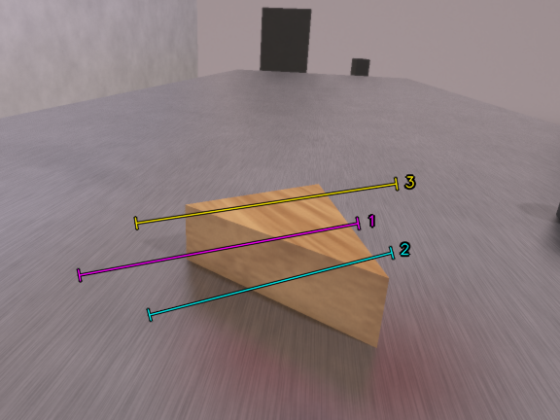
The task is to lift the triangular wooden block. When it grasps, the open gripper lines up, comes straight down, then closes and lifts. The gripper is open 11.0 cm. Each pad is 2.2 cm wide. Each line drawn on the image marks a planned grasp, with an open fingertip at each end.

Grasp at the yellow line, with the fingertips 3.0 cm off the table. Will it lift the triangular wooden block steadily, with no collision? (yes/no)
no
